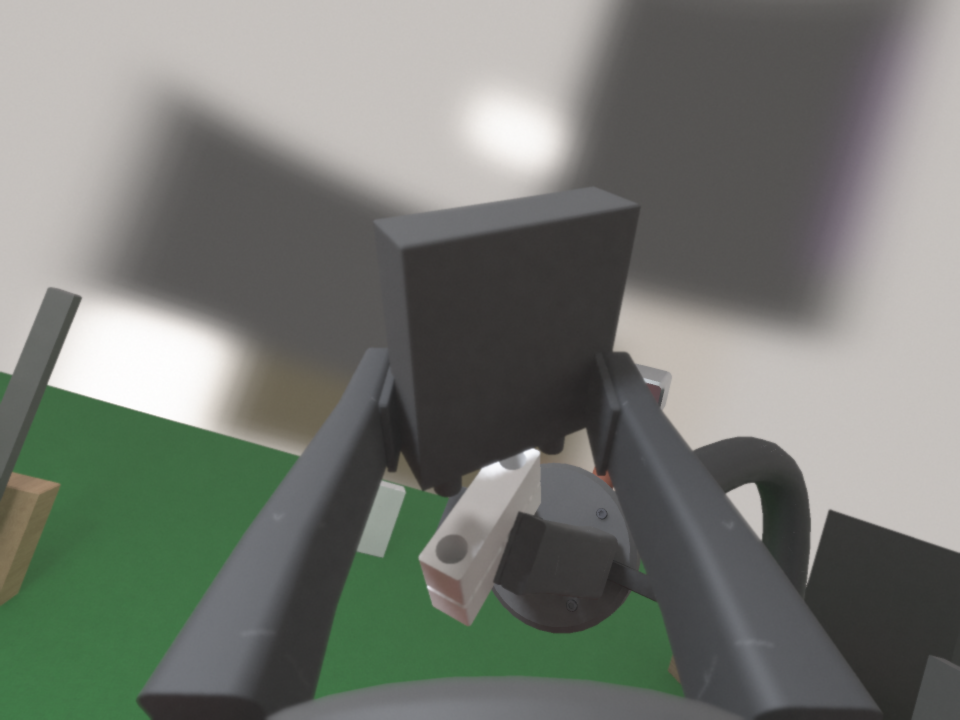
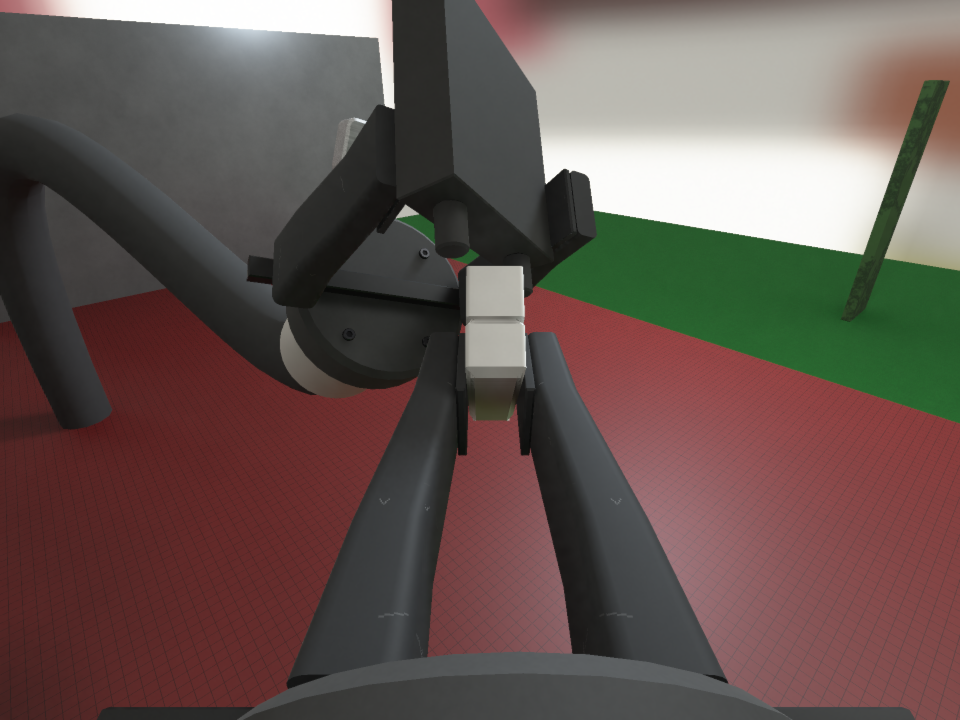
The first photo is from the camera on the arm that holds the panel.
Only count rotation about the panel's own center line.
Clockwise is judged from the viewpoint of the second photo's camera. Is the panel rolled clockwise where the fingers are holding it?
yes
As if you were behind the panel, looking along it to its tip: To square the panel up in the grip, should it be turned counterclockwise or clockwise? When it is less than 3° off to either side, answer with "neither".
clockwise
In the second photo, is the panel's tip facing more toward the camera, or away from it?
toward
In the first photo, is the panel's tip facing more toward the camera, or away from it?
away
